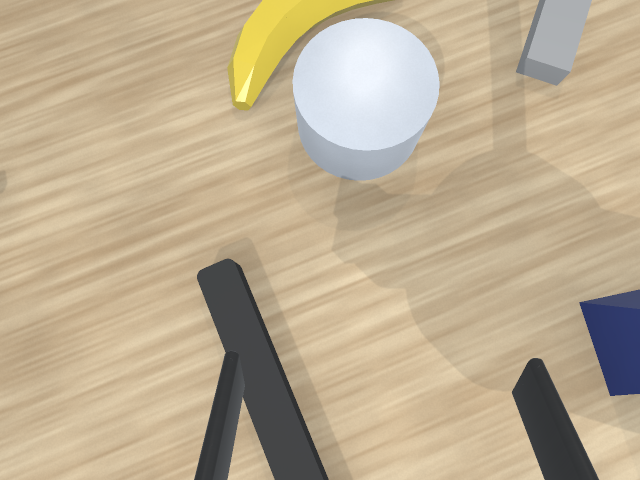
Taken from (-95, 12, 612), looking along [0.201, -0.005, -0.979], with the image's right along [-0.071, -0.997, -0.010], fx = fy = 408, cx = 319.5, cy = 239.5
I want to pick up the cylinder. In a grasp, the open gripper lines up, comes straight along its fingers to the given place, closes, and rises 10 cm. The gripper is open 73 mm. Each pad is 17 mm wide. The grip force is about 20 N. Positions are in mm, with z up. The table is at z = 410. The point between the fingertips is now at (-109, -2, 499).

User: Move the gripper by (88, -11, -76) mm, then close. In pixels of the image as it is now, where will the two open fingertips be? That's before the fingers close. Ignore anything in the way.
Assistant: (289, 165) and (438, 167)

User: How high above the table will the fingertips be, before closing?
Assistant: 13 mm

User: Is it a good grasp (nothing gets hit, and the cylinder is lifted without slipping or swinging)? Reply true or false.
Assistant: false

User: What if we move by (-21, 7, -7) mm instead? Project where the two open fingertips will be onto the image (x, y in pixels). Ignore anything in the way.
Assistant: (224, 449) and (495, 456)

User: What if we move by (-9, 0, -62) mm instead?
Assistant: (272, 376) and (451, 380)

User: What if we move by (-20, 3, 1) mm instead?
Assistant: (233, 454) and (523, 462)

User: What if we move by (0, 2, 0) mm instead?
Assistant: (235, 369) and (511, 376)

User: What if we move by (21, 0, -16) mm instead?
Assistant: (250, 293) and (483, 298)

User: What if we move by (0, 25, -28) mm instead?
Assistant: (185, 365) and (405, 370)

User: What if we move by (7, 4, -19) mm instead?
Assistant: (242, 341) and (475, 347)
